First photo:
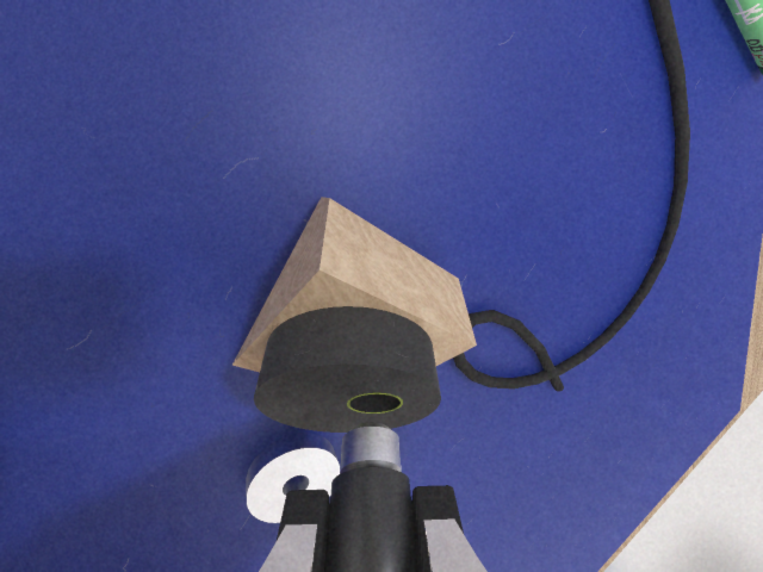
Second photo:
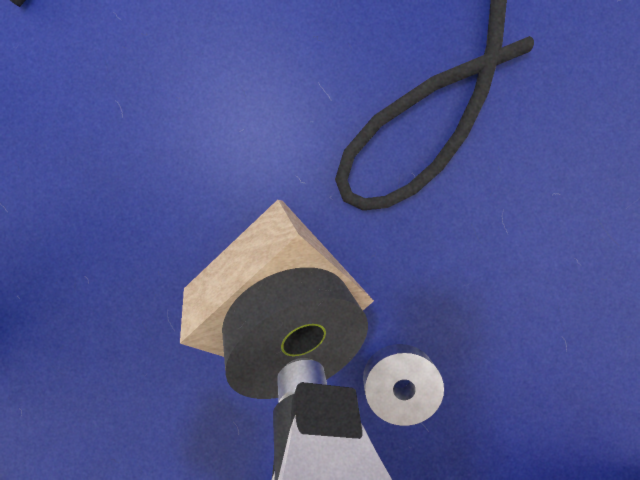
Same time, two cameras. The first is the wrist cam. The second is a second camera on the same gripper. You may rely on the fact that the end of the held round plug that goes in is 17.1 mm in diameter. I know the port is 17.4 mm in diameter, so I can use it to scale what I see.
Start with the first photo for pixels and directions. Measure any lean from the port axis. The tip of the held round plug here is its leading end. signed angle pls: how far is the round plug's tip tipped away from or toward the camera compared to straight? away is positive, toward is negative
+10.5°

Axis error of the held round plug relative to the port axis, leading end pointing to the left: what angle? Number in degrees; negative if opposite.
0.0

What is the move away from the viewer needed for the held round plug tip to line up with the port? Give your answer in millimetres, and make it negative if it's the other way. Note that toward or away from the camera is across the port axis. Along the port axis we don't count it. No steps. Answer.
4.7

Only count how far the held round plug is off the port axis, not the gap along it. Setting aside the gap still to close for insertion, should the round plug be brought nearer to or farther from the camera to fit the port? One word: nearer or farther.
farther

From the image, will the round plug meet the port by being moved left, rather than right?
No
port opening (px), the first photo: (375, 403)
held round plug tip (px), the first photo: (370, 431)
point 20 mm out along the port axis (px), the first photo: (376, 471)
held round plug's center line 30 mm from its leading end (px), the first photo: (371, 562)
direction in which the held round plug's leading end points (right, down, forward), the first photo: [-0.03, -0.62, 0.78]
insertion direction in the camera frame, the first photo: [-0.03, -0.75, 0.66]
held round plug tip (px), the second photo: (300, 368)
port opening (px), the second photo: (304, 340)
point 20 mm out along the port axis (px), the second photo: (322, 387)
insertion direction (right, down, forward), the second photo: [-0.36, -0.52, 0.77]
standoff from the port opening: 10.2 mm
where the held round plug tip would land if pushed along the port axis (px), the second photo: (292, 345)
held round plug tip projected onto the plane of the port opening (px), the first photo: (370, 398)
